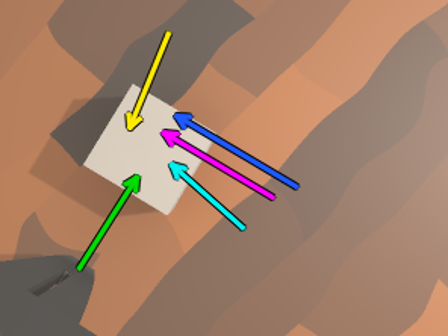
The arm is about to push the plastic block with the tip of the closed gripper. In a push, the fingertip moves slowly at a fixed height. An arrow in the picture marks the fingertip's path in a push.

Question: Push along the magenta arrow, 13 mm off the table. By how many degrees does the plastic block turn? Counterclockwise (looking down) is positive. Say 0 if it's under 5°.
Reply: 30
